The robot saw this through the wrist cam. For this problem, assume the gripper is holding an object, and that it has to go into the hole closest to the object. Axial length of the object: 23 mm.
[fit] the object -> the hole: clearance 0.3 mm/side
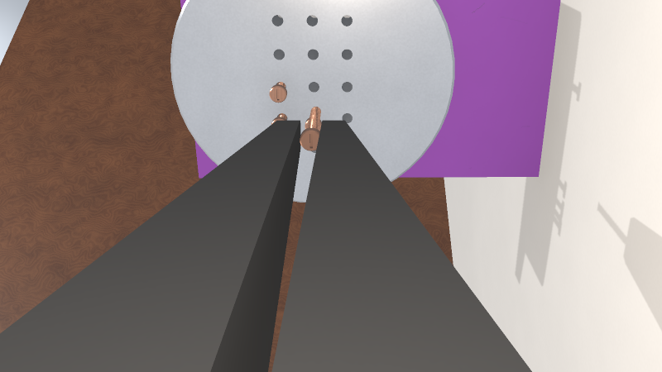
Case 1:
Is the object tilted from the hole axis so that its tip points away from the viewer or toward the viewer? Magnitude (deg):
0°
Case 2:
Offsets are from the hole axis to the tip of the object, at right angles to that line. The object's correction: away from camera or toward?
Away from the camera.
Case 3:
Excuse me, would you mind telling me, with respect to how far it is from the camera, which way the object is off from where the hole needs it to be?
Too near the camera
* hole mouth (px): (313, 87)
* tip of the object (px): (315, 111)
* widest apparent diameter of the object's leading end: 10 px
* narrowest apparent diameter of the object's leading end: 9 px
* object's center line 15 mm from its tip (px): (312, 130)
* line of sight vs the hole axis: 17°
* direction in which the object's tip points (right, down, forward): [-0.01, -0.37, 0.93]
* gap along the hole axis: 32.8 mm
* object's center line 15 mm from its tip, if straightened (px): (313, 130)
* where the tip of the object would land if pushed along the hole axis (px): (321, 78)
